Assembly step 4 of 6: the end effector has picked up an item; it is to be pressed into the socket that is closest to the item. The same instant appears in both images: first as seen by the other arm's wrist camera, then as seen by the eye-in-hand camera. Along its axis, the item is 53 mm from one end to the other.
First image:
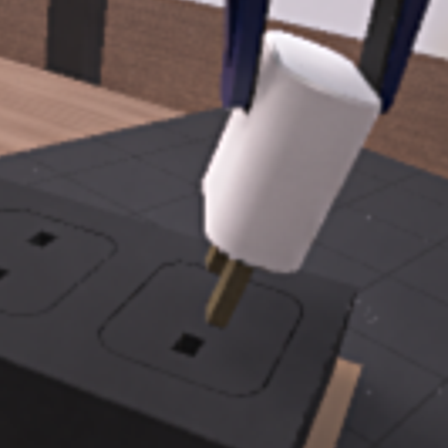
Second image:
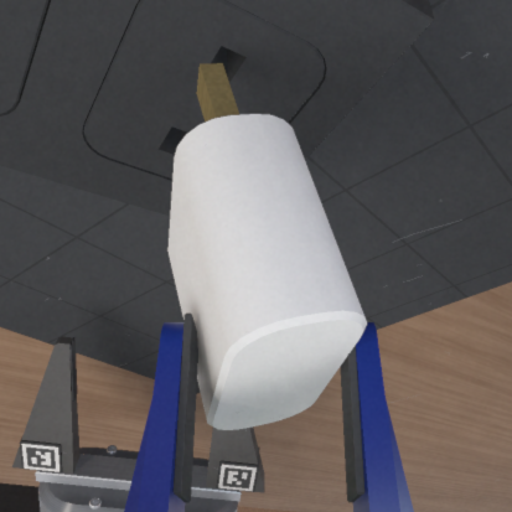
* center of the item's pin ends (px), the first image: (214, 292)
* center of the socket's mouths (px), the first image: (206, 320)
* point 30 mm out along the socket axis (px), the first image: (229, 196)
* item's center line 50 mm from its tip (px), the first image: (312, 80)
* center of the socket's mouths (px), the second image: (198, 107)
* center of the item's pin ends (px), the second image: (203, 123)
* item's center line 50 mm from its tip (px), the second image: (273, 363)
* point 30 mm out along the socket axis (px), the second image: (196, 232)
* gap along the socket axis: 6 mm
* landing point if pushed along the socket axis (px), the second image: (203, 100)
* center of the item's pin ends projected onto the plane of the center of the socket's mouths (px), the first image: (209, 316)
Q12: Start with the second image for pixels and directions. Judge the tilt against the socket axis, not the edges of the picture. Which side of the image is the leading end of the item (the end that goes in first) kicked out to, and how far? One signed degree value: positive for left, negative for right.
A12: 13°
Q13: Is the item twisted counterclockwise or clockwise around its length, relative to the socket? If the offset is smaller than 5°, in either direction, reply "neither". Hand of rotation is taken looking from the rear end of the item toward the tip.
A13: counterclockwise
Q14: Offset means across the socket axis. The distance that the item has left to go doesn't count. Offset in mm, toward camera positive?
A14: 2 mm
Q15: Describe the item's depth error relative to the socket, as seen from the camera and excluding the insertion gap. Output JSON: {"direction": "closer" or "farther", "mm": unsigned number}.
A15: {"direction": "closer", "mm": 2}
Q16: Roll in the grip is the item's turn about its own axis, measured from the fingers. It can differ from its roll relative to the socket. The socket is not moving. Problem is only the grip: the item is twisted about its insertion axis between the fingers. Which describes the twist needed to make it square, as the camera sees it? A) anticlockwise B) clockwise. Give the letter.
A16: A
